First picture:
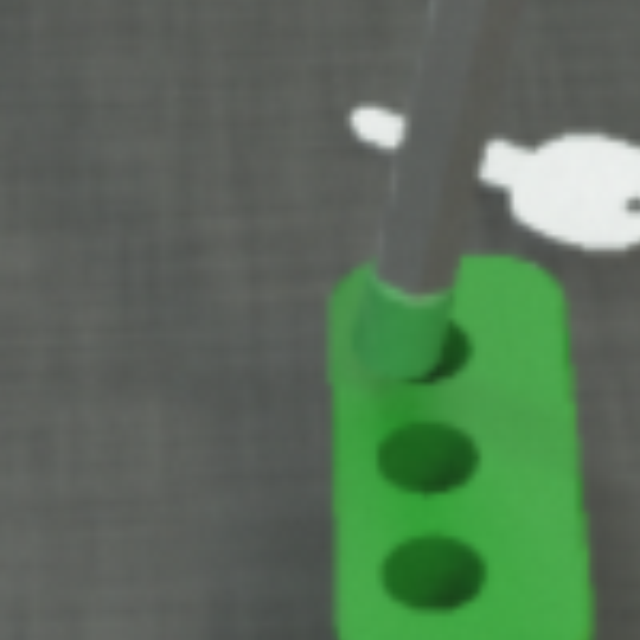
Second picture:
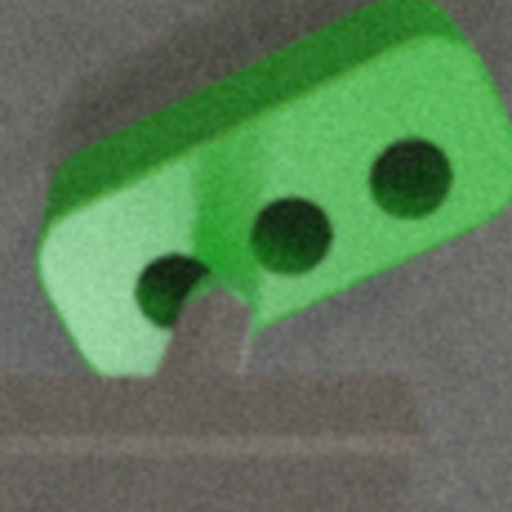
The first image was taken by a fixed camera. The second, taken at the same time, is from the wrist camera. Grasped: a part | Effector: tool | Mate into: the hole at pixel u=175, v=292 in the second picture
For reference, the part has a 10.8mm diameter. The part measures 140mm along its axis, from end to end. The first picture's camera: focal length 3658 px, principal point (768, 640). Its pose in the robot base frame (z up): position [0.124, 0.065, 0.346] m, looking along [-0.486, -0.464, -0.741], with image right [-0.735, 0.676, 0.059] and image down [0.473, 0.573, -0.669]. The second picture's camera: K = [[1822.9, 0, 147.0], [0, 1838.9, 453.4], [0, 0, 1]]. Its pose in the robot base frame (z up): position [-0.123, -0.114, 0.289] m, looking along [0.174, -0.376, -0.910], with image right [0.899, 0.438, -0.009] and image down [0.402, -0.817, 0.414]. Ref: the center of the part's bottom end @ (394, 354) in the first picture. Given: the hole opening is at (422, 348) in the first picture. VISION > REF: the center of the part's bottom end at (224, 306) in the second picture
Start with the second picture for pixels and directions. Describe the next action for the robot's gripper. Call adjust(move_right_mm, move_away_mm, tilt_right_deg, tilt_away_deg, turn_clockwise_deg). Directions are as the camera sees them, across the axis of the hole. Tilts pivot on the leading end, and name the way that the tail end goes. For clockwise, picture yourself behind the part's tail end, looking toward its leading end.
adjust(-7.1, -0.8, 5, 9, 0)
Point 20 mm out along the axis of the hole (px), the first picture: (420, 226)
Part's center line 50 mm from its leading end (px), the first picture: (470, 28)
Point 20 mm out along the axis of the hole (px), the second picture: (176, 340)
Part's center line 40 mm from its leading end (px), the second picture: (203, 366)
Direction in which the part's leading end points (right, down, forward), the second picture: [0.11, -0.26, 0.96]
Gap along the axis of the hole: 5 mm
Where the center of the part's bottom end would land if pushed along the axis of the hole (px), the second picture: (223, 294)
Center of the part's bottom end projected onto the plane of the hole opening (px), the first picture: (395, 384)
